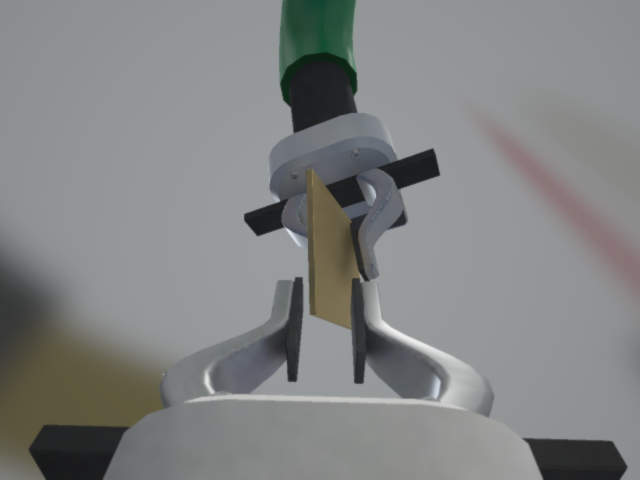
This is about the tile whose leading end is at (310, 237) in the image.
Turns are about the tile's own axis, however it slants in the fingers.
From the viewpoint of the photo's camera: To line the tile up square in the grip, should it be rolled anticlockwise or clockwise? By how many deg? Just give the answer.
anticlockwise, 11°
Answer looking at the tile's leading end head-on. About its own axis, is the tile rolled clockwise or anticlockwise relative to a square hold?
clockwise
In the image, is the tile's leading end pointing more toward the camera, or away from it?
toward
